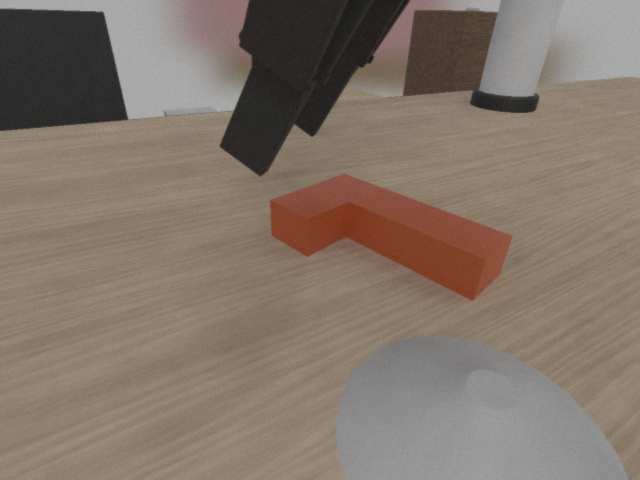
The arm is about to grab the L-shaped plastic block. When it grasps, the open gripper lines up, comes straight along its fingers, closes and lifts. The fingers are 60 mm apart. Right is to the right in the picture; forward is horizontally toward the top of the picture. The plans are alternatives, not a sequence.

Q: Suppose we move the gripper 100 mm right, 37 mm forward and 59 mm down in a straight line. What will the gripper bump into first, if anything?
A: The L-shaped plastic block

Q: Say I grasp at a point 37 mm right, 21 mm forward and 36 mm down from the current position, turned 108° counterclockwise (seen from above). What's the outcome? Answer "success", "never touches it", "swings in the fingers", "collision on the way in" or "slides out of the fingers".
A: slides out of the fingers

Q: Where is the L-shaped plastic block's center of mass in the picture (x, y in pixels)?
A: (377, 224)

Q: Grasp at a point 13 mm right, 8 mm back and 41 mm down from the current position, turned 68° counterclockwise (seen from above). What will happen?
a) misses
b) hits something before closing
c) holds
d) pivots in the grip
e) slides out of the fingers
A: b

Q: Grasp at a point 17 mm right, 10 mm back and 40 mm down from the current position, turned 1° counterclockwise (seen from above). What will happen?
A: A finger hits the L-shaped plastic block on the way in.

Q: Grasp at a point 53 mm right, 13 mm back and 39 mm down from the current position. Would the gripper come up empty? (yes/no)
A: no

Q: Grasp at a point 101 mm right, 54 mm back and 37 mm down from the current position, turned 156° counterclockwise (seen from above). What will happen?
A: It's held firmly, and lifts cleanly.

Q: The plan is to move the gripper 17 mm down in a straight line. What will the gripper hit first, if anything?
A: Nothing

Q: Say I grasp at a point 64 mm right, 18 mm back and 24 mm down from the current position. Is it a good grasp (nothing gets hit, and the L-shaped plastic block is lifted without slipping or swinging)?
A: No

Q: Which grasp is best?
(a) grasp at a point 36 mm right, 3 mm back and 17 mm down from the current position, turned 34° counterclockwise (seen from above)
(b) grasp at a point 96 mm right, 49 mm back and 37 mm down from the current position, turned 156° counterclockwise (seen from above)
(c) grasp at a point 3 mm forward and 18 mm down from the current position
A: (b)

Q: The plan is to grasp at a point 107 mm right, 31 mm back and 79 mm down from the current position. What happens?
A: A finger hits the table on the way in.
